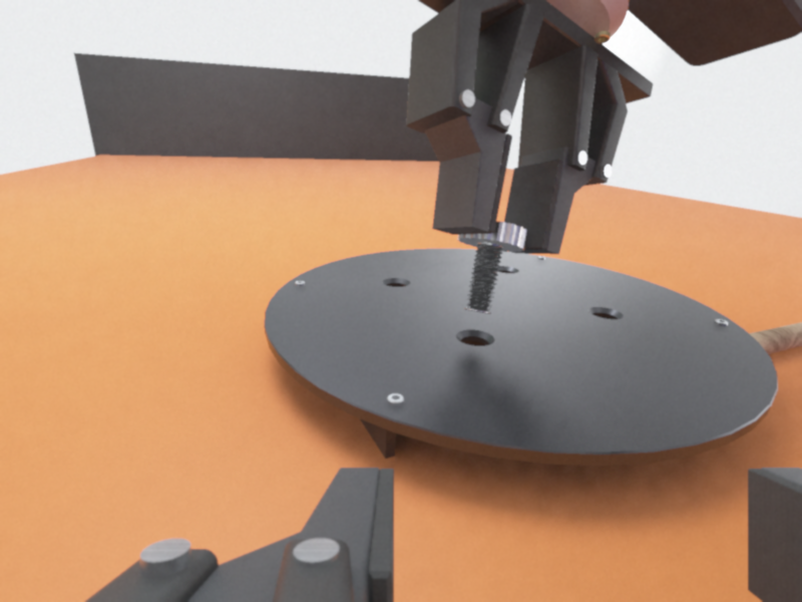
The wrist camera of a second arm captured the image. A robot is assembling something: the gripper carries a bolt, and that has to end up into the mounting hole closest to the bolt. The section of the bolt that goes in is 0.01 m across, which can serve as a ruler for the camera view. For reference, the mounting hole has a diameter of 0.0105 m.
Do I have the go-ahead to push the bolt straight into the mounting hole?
Not yet. Swing the bolt's back end 4° left and 21° to the near side, pivoting on its tip. Then guide it straight in.
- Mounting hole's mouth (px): (475, 337)
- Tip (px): (477, 312)
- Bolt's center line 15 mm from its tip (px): (485, 271)
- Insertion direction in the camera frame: [-0.04, 0.92, 0.38]
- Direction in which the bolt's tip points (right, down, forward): [-0.18, 0.98, 0.03]
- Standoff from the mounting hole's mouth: 10.2 mm
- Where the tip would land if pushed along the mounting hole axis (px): (474, 337)
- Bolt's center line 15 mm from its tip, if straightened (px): (482, 272)
